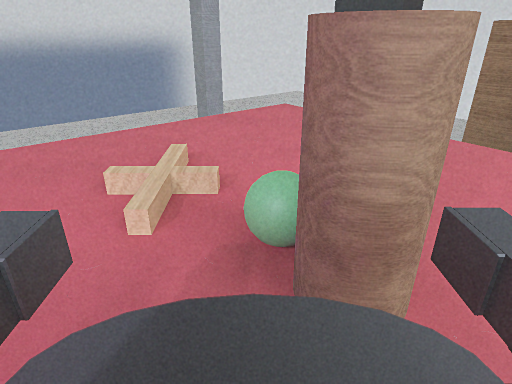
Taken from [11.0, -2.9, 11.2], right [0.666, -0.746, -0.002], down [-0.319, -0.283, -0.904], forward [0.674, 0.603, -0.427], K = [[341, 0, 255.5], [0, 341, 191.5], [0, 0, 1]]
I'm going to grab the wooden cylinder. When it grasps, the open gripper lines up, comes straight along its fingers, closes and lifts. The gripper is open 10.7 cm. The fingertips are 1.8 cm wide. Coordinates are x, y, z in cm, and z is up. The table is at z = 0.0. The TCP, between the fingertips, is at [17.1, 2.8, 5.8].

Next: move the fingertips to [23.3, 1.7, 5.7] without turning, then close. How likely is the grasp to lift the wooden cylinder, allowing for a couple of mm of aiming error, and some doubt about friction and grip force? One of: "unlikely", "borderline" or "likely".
likely

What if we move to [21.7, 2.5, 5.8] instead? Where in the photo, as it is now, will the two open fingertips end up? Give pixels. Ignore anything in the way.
[196, 188] and [479, 186]

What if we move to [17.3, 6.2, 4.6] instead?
[40, 229] and [330, 227]

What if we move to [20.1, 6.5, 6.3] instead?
[101, 163] and [363, 161]

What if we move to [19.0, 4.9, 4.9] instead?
[101, 217] and [385, 215]

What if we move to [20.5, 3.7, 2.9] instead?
[159, 255] and [422, 253]

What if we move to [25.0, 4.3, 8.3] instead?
[224, 102] and [466, 101]
